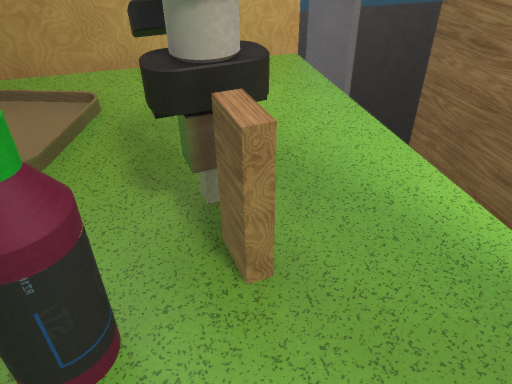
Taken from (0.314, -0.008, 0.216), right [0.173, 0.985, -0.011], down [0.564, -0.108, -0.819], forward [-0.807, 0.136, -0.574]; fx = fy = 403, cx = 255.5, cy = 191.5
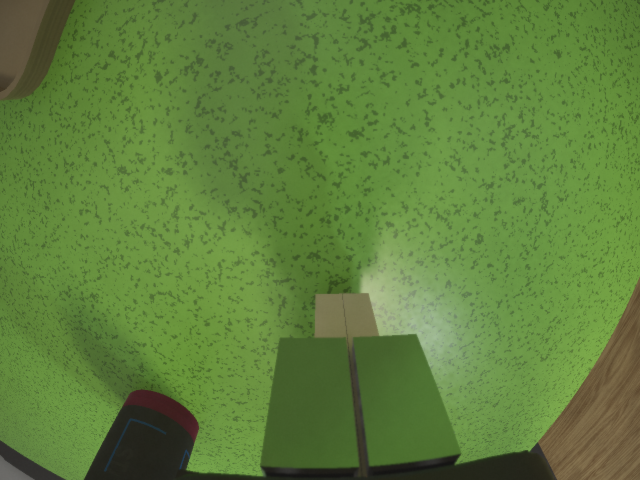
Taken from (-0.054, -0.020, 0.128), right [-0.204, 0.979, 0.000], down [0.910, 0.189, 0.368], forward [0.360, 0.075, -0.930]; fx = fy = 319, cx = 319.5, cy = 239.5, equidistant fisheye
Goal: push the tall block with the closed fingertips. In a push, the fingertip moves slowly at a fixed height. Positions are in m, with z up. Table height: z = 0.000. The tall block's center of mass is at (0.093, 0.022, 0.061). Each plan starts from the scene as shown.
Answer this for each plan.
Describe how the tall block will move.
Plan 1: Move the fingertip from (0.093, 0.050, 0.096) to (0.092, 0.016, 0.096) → It starts to tip over.
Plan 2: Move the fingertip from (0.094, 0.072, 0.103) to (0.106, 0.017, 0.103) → It starts to tip over.
